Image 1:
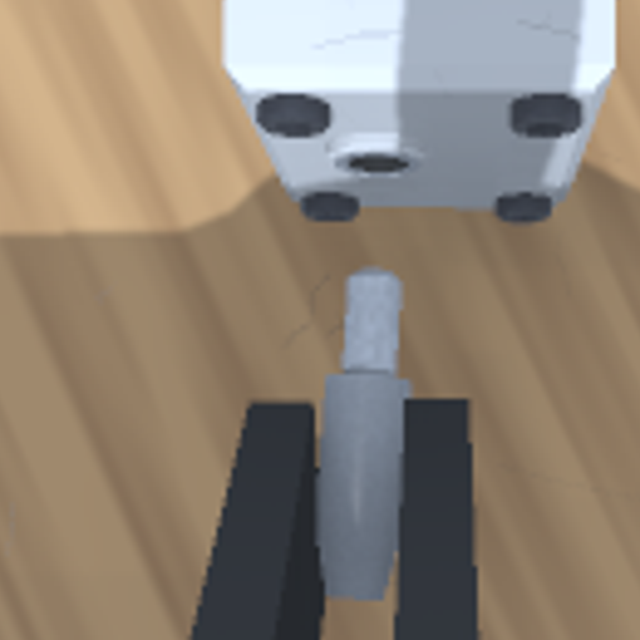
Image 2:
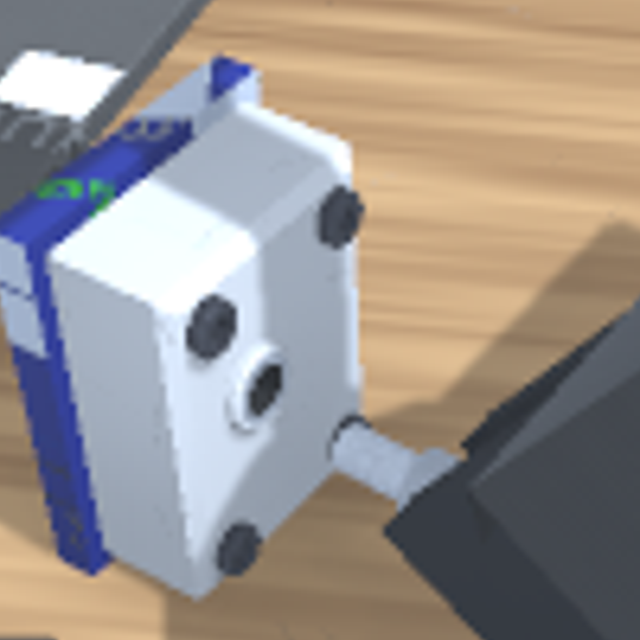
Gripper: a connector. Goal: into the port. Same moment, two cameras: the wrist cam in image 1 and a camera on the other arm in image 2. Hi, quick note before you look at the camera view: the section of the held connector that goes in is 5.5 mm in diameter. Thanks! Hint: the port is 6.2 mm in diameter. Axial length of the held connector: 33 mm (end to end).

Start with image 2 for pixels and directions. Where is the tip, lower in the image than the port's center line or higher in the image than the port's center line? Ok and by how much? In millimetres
2 mm lower
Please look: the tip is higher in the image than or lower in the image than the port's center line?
Lower
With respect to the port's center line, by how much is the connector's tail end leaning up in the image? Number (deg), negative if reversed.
-2
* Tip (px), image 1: (375, 272)
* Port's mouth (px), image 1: (377, 164)
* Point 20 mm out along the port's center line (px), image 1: (374, 361)
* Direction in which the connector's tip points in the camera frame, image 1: [0.06, -1.00, 0.07]
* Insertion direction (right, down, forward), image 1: [0.02, -1.00, 0.06]
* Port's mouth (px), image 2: (265, 389)
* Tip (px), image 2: (342, 443)
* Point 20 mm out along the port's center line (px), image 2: (412, 459)
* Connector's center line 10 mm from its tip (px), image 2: (413, 481)
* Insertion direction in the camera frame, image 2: [-0.83, -0.44, 0.35]
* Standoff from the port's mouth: 11 mm
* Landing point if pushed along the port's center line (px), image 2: (266, 407)
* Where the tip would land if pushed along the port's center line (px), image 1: (377, 171)
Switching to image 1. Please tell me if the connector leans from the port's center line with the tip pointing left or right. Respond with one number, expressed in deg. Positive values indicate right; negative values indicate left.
+3
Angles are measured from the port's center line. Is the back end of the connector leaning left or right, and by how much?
Left, 3°
